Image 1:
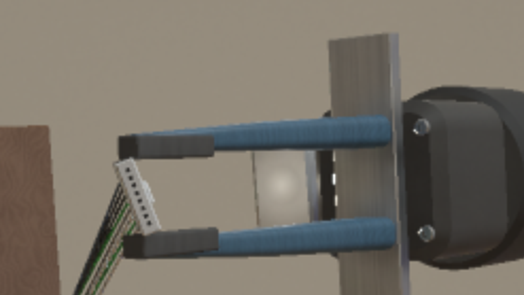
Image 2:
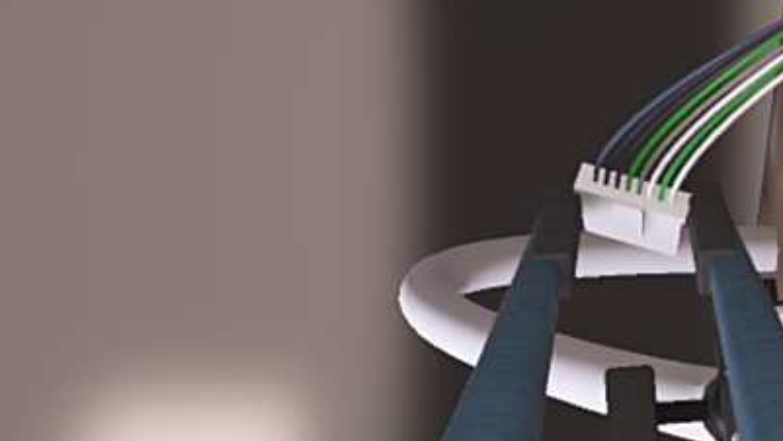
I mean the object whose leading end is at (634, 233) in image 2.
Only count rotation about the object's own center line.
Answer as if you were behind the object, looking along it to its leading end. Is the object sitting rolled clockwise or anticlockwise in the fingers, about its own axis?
clockwise

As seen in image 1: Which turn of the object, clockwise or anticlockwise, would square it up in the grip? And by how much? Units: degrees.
19° clockwise

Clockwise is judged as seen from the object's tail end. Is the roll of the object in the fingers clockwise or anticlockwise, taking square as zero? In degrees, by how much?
19° clockwise
